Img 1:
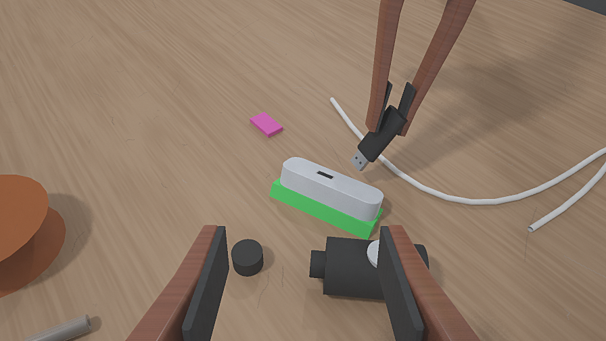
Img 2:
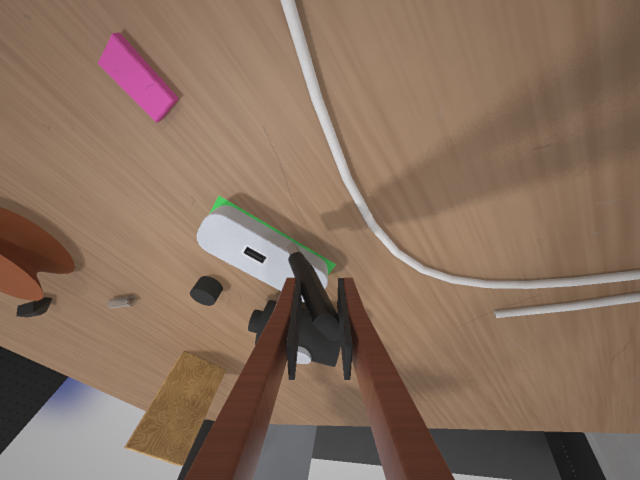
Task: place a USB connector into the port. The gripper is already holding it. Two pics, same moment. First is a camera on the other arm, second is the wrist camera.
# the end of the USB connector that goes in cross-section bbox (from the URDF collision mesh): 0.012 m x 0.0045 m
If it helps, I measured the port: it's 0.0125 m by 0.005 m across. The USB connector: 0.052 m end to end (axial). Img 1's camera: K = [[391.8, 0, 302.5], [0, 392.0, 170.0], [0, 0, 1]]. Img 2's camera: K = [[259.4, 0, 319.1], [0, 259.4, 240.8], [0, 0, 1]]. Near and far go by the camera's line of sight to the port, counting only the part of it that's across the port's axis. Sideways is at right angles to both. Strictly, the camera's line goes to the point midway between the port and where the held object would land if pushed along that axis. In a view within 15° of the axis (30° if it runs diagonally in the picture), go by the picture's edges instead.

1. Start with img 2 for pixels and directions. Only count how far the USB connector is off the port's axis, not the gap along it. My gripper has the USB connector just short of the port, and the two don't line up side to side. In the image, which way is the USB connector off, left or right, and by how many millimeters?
Right, 19.8 mm
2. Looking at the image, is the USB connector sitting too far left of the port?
No
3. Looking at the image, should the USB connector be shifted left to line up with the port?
Yes
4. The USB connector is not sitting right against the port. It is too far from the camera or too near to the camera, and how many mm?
Too near to the camera, by 14.2 mm.
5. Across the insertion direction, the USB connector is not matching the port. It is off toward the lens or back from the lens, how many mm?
Toward the lens, 14.2 mm.
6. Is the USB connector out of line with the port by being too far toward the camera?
Yes
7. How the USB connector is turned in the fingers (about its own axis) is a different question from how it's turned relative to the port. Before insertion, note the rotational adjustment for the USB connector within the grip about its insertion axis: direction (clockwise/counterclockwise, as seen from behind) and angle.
Clockwise, 30°
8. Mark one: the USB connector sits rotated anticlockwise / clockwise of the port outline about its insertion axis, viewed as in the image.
clockwise
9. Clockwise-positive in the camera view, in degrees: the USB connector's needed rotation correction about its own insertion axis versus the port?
-26°
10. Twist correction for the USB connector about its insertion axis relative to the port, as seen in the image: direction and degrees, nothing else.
counterclockwise 26°
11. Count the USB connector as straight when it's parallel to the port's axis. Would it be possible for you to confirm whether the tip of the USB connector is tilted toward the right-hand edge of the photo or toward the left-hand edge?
It is tilted toward the left-hand edge.
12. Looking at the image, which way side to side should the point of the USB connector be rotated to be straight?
Right
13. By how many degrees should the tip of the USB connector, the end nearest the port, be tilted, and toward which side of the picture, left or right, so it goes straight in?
20° to the right
